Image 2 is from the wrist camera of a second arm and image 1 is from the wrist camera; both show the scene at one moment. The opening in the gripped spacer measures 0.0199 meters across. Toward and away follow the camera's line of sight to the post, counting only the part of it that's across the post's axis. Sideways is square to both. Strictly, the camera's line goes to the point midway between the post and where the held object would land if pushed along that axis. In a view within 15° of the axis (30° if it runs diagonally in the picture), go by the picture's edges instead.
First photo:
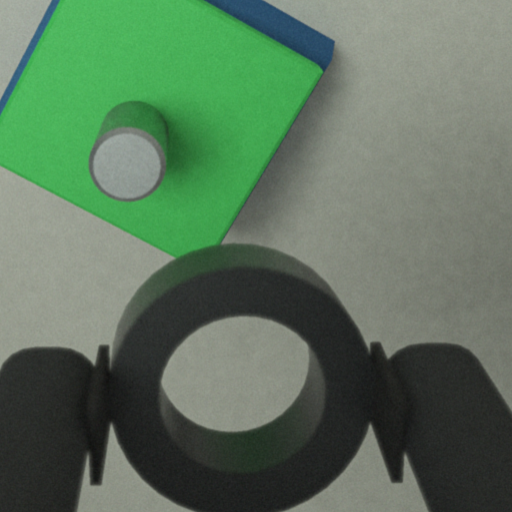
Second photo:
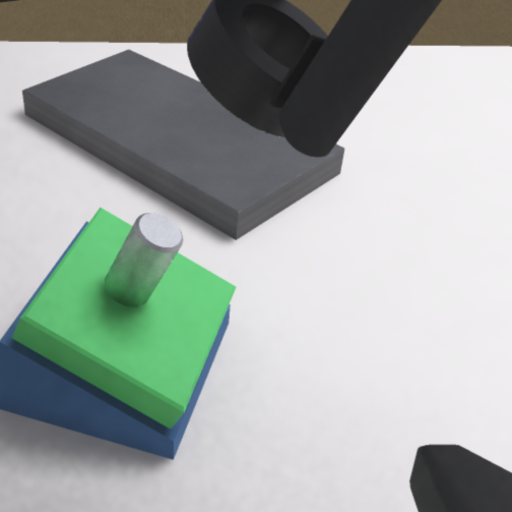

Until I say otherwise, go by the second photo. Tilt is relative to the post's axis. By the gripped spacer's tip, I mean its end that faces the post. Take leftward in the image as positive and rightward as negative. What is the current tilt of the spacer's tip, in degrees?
6°
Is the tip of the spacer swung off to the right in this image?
No.
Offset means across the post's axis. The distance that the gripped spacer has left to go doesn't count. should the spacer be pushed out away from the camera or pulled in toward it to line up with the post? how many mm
pushed out away from the camera, 19.9 mm
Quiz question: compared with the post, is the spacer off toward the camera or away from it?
Toward it
